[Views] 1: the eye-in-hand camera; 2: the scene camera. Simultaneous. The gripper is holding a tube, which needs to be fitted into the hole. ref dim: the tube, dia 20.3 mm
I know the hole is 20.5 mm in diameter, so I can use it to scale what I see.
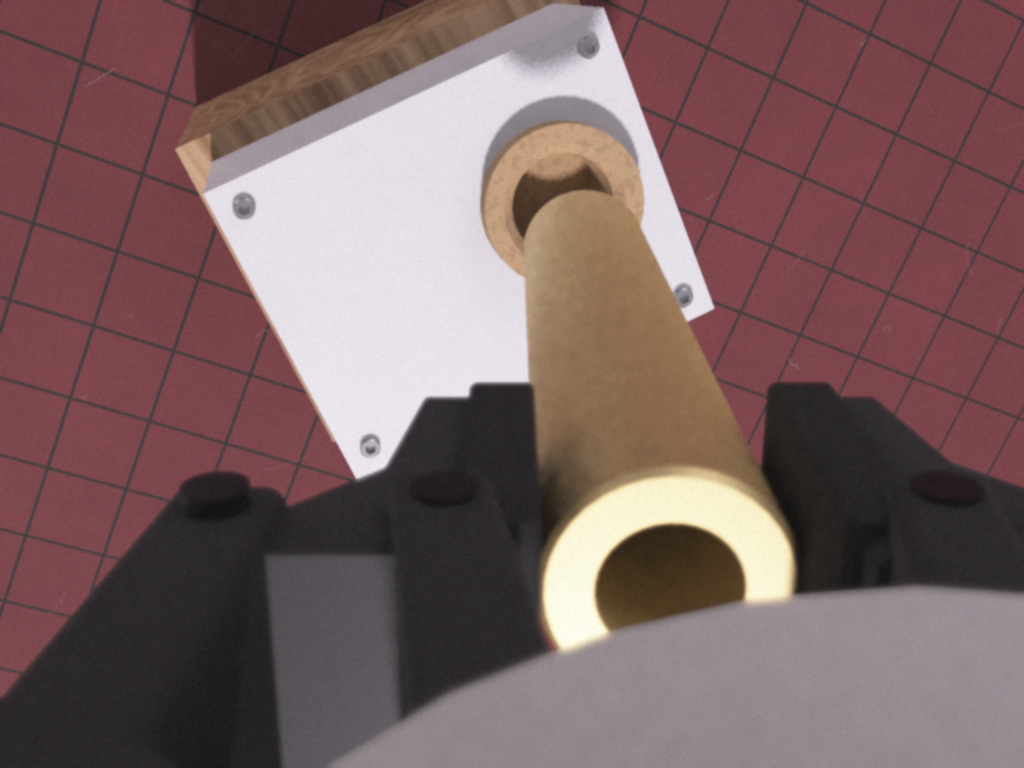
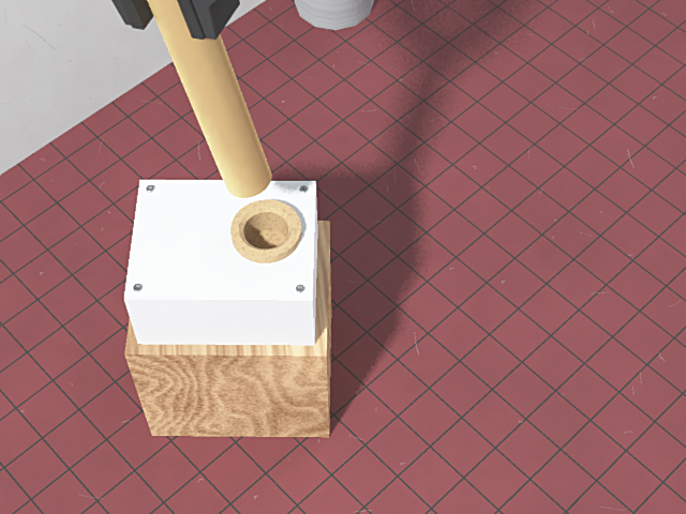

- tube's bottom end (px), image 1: [584, 250]
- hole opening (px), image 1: [565, 207]
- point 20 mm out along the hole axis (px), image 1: [593, 227]
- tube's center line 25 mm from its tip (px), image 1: [594, 290]
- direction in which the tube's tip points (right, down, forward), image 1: [0.00, -0.34, 0.94]
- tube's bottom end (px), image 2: [248, 180]
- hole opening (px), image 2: [265, 227]
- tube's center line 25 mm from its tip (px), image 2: [233, 140]
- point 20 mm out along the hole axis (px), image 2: [263, 201]
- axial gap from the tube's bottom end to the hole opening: 3.39 cm
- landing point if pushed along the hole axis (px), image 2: [254, 225]
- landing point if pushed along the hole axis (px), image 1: [538, 212]
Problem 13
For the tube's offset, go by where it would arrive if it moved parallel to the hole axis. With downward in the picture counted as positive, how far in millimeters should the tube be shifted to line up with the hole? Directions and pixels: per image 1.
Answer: -0.8 mm
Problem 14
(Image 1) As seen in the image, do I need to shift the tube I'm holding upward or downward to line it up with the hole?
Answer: upward
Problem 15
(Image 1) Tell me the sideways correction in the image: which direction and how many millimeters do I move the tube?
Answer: Right, 5.4 mm
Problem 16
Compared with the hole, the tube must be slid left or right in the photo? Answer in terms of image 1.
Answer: Right
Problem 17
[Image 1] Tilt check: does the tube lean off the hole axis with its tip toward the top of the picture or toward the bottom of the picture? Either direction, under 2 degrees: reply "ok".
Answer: ok
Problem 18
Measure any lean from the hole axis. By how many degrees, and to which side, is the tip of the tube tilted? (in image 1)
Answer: 12° to the right
